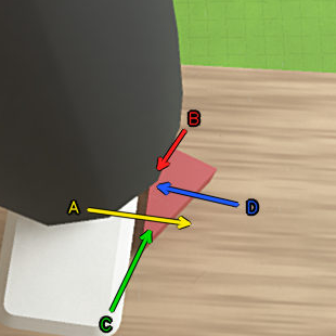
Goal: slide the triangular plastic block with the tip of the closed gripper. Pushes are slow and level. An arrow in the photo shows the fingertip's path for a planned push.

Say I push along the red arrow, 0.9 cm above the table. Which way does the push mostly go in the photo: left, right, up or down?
down

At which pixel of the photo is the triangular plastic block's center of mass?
[169, 191]

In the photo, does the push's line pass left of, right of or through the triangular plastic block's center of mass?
Left of it

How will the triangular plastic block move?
It slides, and turns counterclockwise by about 25° (seen from above).
